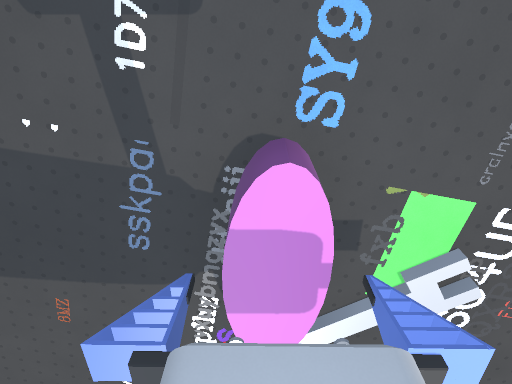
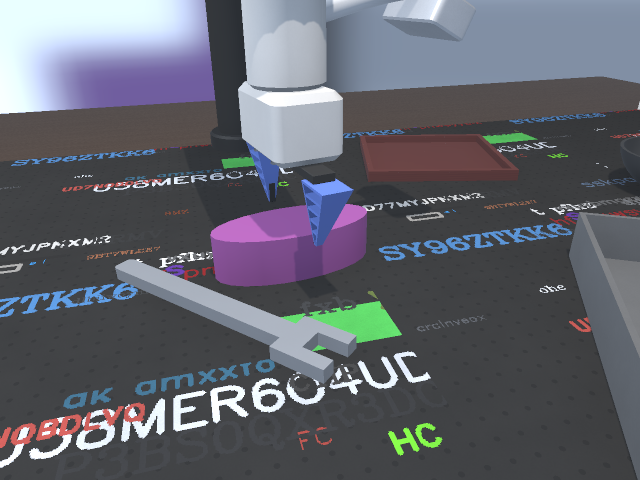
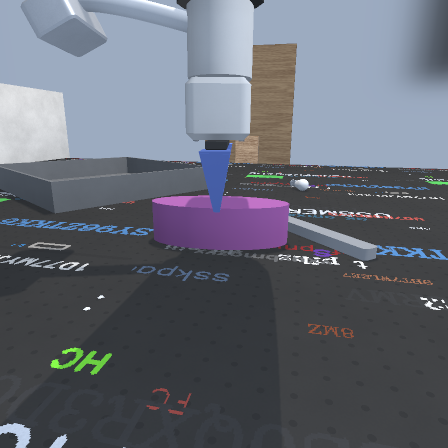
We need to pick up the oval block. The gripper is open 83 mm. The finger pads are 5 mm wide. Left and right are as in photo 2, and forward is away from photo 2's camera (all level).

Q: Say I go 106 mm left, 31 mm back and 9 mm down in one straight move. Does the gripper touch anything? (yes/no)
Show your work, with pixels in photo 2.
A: Path of the gripper's tip: [293, 220] to [139, 252]
Height above the table: 36 mm to 27 mm
Nothing is in the way.
Answer: no
